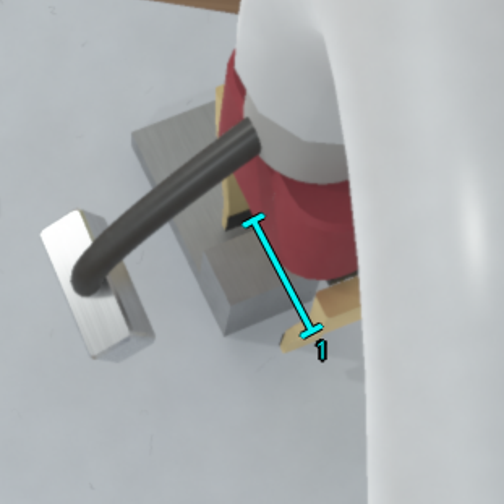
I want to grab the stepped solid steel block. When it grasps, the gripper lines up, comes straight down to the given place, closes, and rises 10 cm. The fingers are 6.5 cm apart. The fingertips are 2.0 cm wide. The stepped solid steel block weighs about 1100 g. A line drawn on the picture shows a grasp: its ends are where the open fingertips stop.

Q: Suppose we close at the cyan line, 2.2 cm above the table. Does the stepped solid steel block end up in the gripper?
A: Yes
